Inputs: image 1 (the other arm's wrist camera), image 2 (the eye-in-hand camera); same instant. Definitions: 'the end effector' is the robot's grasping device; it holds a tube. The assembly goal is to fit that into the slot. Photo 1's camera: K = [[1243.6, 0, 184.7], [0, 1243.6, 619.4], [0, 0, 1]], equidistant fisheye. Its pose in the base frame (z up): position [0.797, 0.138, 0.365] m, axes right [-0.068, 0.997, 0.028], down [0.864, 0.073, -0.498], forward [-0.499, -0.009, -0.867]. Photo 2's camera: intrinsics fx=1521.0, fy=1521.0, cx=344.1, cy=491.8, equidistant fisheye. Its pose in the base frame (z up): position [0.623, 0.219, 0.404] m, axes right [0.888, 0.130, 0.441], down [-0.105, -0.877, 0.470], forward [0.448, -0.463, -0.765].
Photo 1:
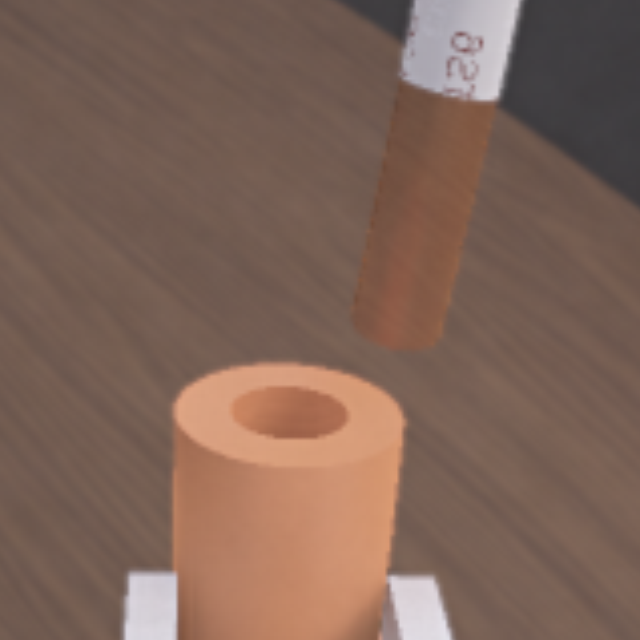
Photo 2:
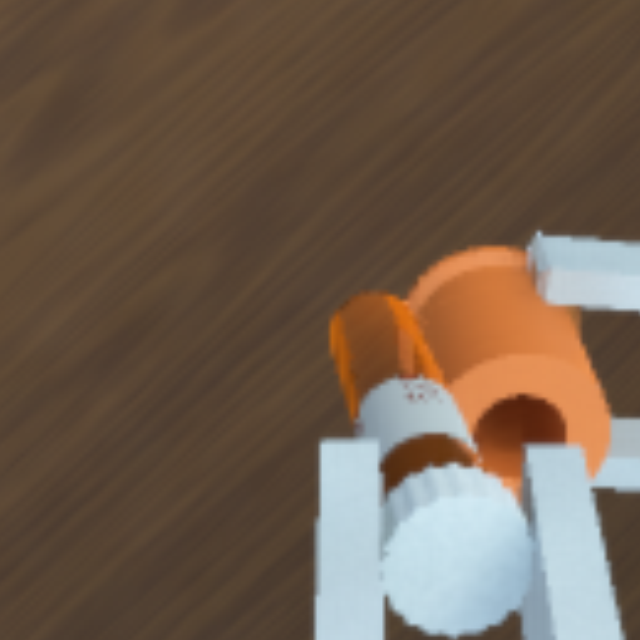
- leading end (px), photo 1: [394, 332]
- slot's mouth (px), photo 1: [289, 411]
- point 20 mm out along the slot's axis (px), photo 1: [300, 211]
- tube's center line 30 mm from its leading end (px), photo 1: [452, 69]
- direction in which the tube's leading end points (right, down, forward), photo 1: [-0.12, 0.77, 0.63]
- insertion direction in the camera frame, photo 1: [-0.01, 0.81, 0.59]
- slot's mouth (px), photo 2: [520, 437]
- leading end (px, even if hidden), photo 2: [372, 331]
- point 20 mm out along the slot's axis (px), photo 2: [546, 527]
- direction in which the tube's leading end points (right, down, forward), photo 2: [-0.10, -0.41, 0.91]
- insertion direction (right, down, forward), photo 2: [-0.04, -0.51, 0.86]
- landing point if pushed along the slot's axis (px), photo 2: [372, 328]
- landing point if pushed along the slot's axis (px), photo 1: [393, 338]

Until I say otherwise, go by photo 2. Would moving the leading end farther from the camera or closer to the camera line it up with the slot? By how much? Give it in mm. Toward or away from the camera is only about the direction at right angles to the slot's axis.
farther, 17.9 mm

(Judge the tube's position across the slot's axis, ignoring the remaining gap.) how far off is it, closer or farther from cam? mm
closer, 17.9 mm

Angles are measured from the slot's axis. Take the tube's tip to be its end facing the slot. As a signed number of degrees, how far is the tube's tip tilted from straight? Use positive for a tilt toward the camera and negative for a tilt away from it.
-5°

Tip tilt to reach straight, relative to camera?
5° toward the camera.

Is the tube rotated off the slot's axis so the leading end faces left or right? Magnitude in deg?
left, 5 degrees

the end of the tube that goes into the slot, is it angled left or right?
left

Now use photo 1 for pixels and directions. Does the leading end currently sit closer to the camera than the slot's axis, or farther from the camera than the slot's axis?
farther

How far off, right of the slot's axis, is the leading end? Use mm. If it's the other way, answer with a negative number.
10.0

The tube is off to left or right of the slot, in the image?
Right
